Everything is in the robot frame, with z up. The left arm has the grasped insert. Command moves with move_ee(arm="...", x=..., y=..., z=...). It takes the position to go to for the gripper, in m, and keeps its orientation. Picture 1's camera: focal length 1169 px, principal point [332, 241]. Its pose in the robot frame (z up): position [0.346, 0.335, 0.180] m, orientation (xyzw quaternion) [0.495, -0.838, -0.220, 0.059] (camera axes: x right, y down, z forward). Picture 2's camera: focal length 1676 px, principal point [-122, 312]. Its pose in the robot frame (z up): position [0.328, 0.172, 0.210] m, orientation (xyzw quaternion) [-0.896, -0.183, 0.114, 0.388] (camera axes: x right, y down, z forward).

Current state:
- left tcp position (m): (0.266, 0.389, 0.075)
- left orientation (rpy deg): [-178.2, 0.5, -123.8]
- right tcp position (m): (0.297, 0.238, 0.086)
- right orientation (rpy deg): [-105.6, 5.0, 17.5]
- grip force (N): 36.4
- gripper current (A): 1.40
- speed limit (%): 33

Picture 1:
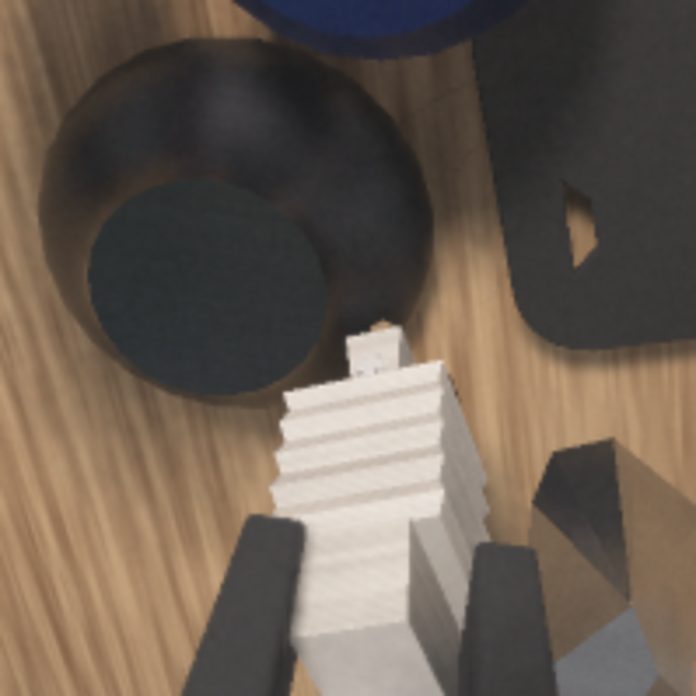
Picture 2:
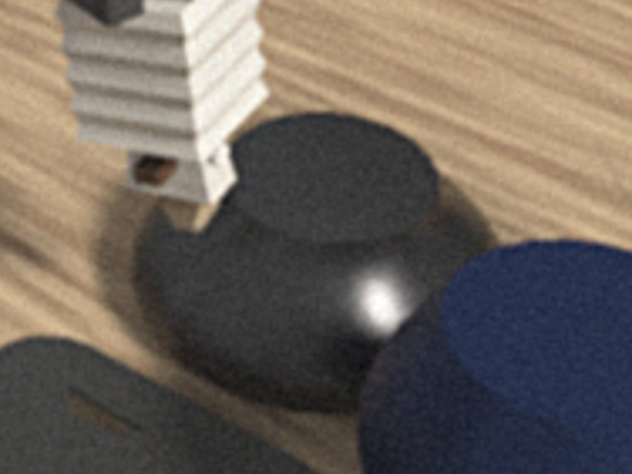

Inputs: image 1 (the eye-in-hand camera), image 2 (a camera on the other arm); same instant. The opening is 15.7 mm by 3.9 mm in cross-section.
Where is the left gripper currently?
(0.266, 0.389, 0.075)
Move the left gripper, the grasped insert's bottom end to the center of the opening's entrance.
move_ee(arm="left", x=0.261, y=0.359, z=0.058)
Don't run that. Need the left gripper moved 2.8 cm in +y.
move_ee(arm="left", x=0.266, y=0.417, z=0.075)
